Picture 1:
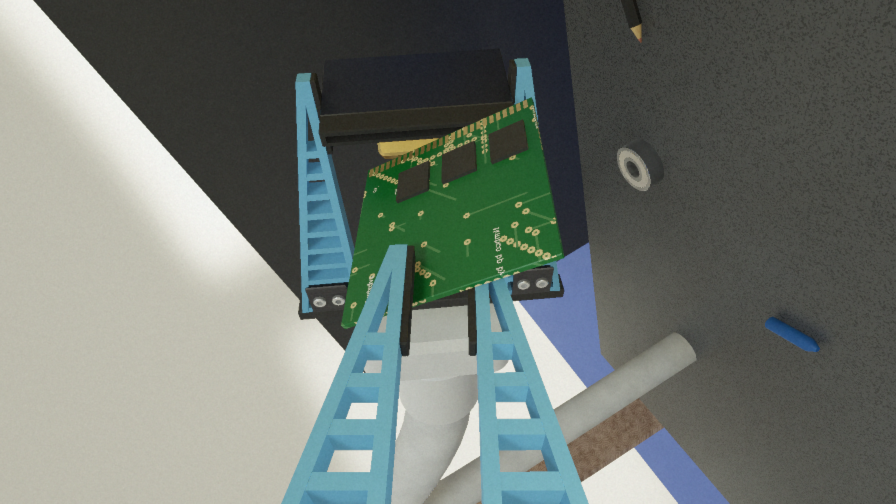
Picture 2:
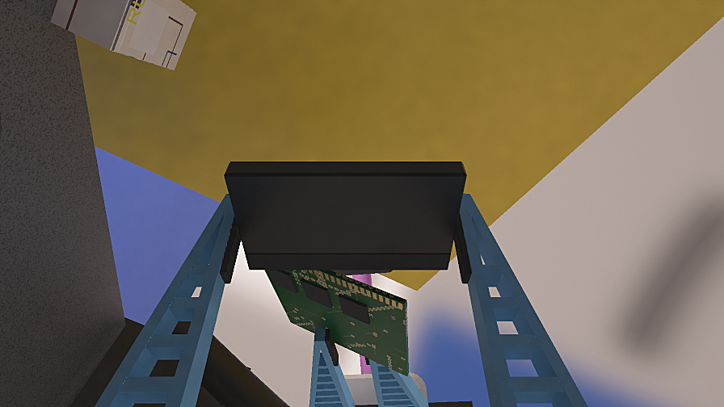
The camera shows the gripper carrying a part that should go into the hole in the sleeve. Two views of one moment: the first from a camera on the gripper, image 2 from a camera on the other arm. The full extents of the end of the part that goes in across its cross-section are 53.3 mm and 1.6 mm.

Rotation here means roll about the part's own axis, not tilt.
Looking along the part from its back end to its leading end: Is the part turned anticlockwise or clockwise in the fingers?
Anticlockwise
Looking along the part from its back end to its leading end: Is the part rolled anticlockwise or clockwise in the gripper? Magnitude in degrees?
Anticlockwise, 27.1°
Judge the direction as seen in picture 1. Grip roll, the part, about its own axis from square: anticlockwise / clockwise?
Anticlockwise
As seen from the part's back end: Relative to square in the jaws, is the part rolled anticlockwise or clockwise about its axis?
Anticlockwise
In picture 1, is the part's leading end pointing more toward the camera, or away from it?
Away
